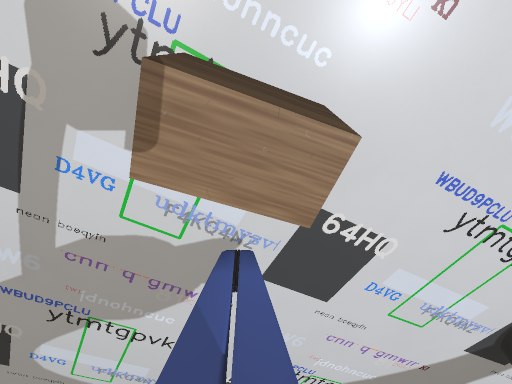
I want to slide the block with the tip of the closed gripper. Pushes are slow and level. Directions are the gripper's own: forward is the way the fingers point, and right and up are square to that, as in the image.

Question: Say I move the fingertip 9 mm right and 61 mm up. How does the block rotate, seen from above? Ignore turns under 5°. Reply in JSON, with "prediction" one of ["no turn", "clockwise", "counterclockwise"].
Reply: {"prediction": "counterclockwise"}

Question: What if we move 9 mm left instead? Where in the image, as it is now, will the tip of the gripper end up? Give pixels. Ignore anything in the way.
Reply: (220, 252)

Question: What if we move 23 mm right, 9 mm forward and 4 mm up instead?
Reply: (278, 235)

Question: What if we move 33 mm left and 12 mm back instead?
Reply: (169, 271)

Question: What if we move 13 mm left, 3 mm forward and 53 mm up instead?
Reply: (202, 159)
